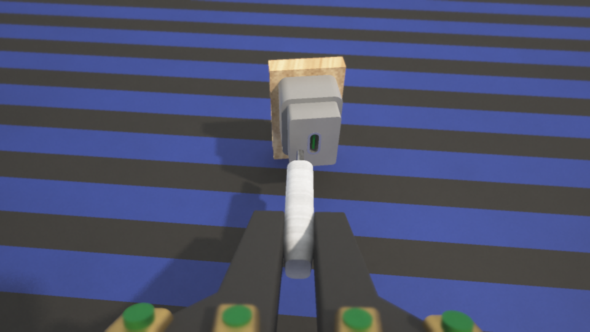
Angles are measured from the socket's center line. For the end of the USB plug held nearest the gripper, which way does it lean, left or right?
left
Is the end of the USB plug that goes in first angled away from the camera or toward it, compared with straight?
away
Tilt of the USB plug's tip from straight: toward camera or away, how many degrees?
Away, 6°
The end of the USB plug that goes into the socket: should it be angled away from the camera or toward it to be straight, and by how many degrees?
Toward the camera, 6°
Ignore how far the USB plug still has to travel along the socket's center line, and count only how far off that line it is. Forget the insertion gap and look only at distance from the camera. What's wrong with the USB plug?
Too far from the camera.
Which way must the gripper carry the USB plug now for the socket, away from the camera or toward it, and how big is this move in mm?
Toward the camera, 1.8 mm.
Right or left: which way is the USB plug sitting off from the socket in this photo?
left
